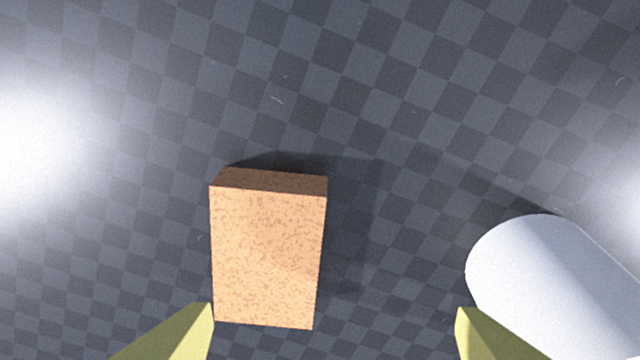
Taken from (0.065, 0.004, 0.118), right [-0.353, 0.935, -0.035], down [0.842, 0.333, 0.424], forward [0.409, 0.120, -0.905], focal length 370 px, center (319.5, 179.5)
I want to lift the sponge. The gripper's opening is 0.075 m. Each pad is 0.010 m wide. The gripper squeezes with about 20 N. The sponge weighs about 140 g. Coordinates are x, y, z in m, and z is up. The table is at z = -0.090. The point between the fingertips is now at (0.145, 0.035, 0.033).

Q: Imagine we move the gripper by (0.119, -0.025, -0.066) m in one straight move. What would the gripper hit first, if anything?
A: Nothing

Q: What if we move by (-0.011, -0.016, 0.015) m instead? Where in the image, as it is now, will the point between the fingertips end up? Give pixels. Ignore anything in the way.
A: (289, 312)

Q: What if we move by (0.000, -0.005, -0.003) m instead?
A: (318, 304)

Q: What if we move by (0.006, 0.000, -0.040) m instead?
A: (327, 252)
